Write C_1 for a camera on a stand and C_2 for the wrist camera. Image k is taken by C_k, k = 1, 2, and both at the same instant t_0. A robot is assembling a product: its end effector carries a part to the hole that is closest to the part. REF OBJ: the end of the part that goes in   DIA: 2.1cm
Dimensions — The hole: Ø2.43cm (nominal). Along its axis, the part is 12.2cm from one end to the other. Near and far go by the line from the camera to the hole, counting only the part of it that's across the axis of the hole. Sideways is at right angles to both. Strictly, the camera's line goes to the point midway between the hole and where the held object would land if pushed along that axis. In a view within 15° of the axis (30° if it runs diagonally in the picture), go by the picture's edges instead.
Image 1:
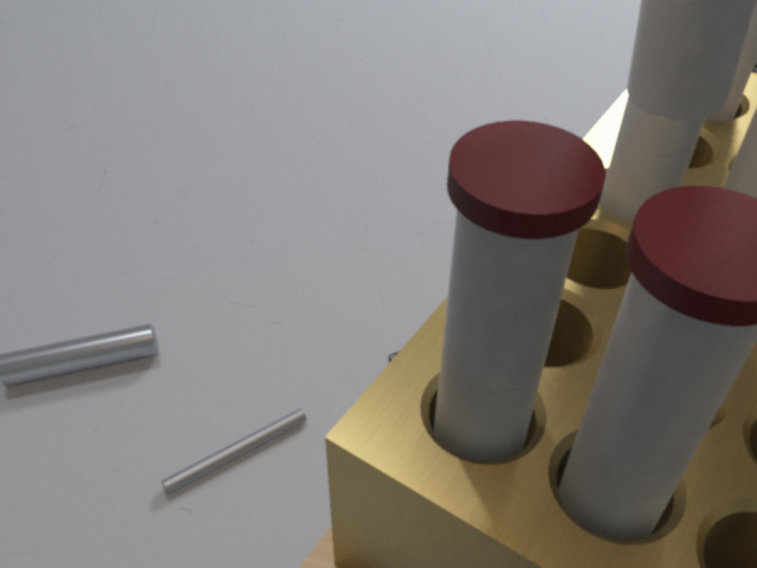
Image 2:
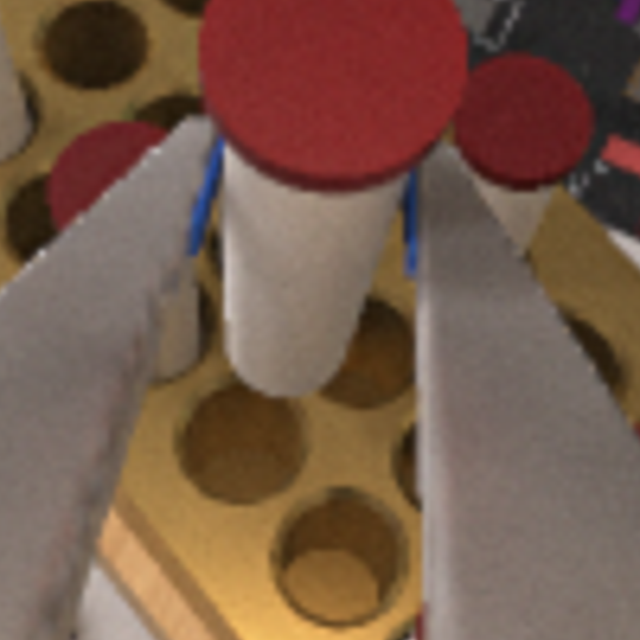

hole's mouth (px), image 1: [596, 252]
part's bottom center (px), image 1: [676, 94]
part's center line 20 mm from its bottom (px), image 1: [695, 8]
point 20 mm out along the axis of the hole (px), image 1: [612, 194]
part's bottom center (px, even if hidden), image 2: [286, 338]
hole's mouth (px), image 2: [242, 436]
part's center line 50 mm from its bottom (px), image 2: [299, 260]
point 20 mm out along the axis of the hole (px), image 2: [242, 409]
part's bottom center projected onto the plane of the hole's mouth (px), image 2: [280, 422]
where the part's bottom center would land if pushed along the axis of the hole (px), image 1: [620, 269]

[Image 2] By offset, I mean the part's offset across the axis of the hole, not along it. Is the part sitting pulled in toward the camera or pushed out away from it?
Pushed out away from the camera, 3.1 mm.

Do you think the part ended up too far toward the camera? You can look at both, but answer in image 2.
No

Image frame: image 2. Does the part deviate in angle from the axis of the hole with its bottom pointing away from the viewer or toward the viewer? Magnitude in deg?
away, 6 degrees

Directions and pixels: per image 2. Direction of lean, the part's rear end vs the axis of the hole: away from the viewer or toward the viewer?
toward

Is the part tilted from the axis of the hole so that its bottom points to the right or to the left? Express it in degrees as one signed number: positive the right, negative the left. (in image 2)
-1
